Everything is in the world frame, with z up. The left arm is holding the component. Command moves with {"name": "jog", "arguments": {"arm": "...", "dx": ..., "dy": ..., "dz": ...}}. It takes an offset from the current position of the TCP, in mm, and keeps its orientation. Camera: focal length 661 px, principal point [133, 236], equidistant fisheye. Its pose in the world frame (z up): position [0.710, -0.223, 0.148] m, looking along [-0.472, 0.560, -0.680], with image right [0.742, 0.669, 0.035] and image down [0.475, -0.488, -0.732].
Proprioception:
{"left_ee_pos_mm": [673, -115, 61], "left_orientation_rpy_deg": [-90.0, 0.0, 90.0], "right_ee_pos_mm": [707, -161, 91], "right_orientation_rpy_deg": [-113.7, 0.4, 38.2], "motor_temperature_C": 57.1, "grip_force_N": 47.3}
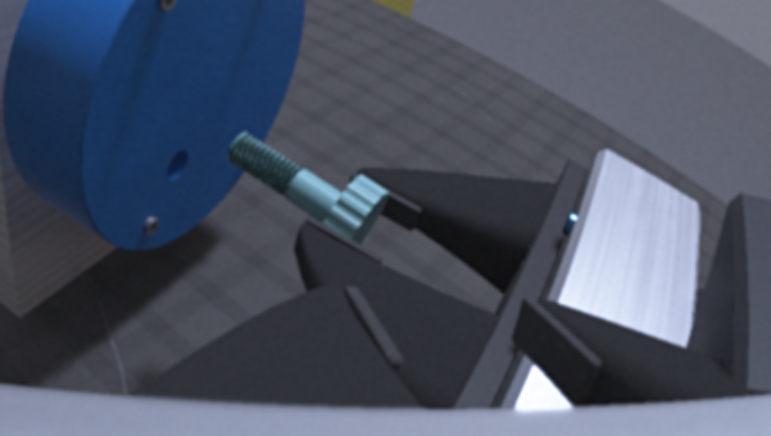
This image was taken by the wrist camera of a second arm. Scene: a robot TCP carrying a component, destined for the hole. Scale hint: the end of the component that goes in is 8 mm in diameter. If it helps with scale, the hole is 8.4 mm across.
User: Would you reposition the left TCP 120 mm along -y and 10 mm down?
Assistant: {"name": "jog", "arguments": {"arm": "left", "dx": 0, "dy": -120, "dz": -10}}
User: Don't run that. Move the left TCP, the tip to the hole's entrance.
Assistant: {"name": "jog", "arguments": {"arm": "left", "dx": -16, "dy": 0, "dz": -14}}
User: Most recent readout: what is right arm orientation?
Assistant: [-113.7, 0.4, 38.2]
